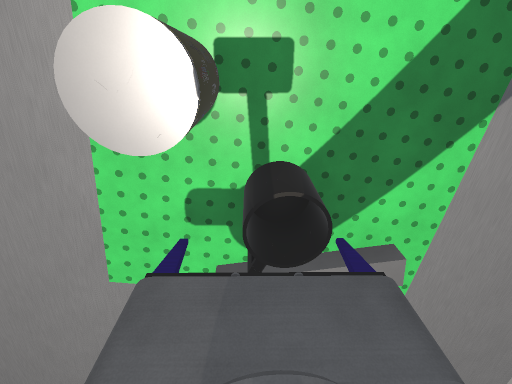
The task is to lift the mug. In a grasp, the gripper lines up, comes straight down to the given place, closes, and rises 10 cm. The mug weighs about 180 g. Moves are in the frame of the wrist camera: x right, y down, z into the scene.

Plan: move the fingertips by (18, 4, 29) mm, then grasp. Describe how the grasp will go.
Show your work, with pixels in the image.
Open fingertips: (218, 238) and (346, 238)
Their height above the table: 78 mm
Way in: clear.
Between the pads: nothing. They close 3 mm short of it.
Answer: The fingers miss it, and close on air.

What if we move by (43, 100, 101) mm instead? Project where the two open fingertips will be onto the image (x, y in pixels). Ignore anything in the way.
(251, 314) and (347, 313)

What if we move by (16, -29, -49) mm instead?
(194, 202) and (391, 203)

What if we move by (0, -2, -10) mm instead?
(183, 239) and (339, 239)

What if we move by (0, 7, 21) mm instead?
(195, 244) and (327, 244)
